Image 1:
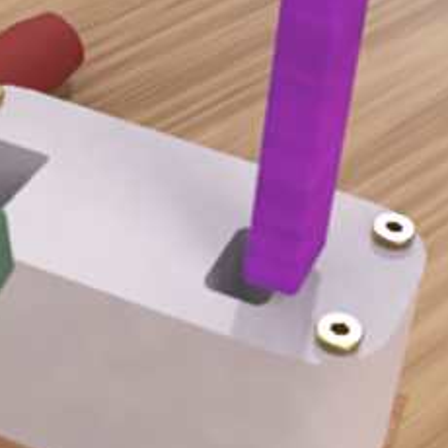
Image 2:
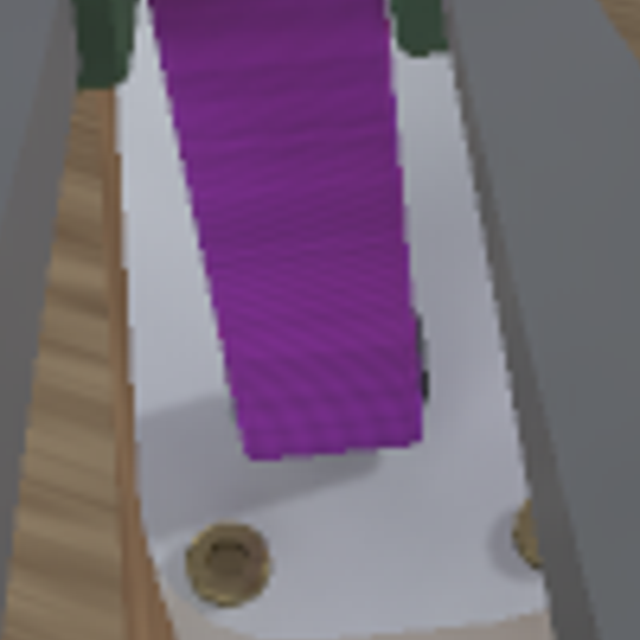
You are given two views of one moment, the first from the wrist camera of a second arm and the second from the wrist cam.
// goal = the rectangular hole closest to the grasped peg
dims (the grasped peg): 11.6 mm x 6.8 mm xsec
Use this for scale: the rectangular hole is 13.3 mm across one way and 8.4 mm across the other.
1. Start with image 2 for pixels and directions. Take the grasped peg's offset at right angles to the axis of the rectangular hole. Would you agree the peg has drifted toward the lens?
Yes
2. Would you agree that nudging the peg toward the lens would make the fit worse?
Yes
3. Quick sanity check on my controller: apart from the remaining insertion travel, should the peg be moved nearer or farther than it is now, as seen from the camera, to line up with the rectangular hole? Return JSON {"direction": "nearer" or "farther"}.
{"direction": "farther"}
